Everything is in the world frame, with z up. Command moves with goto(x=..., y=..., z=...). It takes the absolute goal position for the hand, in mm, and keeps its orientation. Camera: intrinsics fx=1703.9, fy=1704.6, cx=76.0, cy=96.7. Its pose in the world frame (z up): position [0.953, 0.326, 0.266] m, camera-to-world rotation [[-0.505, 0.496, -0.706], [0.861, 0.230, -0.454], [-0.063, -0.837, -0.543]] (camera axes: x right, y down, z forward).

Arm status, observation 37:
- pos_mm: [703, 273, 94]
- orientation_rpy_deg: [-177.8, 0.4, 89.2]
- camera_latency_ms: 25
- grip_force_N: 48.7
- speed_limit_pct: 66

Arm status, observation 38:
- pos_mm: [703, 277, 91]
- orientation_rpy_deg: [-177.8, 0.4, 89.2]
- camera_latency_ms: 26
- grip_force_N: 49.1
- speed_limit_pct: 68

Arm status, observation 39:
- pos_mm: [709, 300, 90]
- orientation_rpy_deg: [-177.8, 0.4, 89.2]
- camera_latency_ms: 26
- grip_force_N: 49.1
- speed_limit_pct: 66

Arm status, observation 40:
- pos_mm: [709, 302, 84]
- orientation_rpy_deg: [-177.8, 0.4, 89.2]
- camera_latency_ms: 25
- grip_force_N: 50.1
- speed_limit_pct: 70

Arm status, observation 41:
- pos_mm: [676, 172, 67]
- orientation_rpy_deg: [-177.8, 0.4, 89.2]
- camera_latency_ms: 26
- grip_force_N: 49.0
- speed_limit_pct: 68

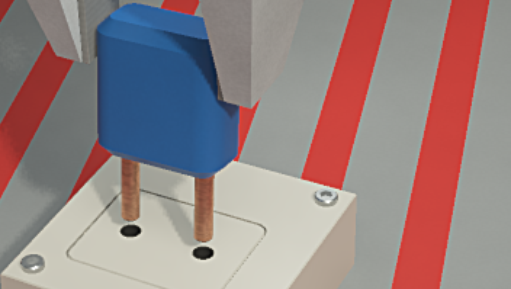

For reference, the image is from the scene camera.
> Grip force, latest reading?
49.0 N

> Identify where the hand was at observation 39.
[709, 300, 90]

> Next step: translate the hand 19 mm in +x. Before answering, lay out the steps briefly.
Now at [676, 172, 67]
Move by [19, 0, 0]
x: 676 + 19 = 695
y: 172 + 0 = 172
z: 67 + 0 = 67
Answer: goto(x=695, y=172, z=67)
